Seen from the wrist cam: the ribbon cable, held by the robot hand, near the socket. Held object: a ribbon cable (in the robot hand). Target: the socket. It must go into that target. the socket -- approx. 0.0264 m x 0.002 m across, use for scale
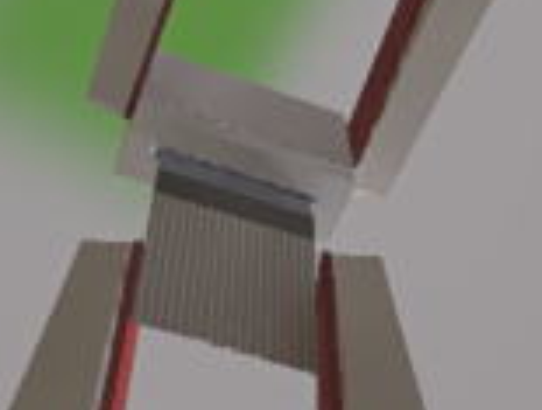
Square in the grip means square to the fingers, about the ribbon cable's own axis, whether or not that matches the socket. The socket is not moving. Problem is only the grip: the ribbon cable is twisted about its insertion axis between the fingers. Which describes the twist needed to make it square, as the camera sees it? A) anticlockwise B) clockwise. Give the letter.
A
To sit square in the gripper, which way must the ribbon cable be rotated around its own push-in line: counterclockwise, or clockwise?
It must be rotated counterclockwise, by 16.9 degrees.
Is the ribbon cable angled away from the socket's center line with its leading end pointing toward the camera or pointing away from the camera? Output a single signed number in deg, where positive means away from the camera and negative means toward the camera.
-6.7
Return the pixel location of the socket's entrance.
[235, 177]
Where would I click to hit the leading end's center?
[236, 179]
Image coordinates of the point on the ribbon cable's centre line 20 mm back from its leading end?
[232, 260]
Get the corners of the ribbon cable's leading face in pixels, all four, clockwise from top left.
[162, 154], [310, 200], [309, 204], [161, 157]
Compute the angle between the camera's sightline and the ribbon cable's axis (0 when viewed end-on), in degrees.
33.6
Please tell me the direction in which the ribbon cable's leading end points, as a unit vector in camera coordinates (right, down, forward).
[0.00, -0.46, 0.89]
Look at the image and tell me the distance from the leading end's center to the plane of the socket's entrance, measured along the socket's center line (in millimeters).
1
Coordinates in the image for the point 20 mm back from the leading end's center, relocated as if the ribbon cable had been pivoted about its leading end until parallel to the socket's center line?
[233, 246]
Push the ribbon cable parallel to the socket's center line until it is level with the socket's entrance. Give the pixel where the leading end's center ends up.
[237, 177]
